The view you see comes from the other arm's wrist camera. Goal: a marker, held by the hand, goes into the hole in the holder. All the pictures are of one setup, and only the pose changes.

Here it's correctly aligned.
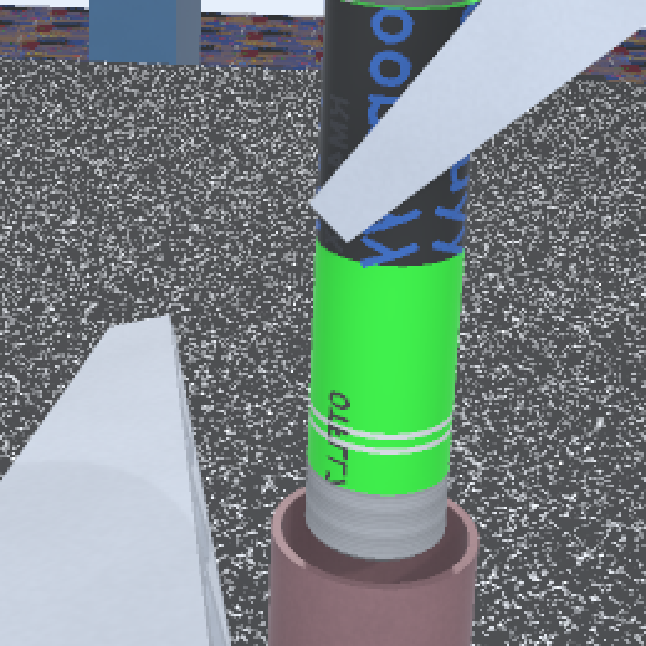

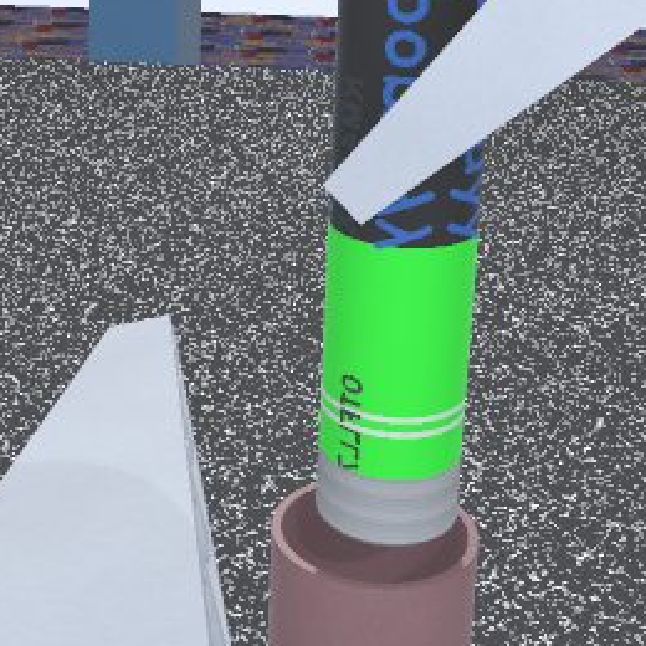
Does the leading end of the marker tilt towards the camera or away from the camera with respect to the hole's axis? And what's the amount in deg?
0°
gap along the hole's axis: 3.1 mm

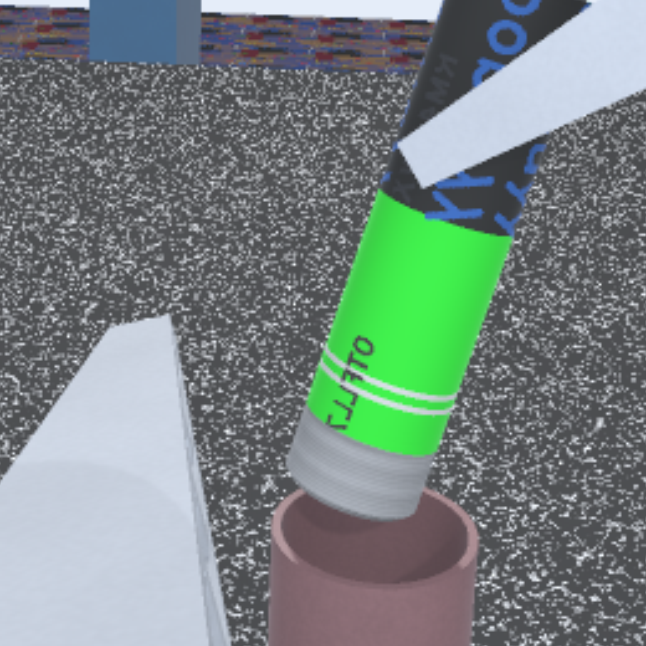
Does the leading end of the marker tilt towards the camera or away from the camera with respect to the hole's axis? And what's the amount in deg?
9° towards
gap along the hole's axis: 2.8 mm

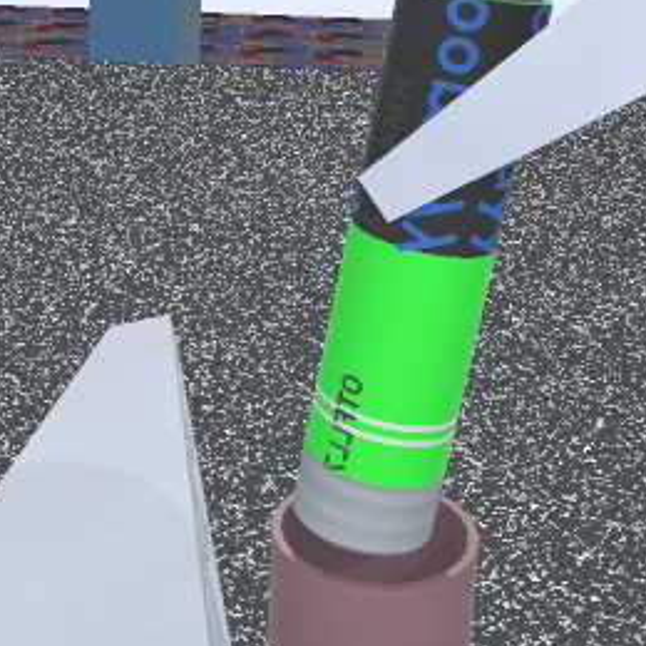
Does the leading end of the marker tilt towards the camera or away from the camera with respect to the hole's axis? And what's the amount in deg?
4° towards
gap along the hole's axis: 1.7 mm
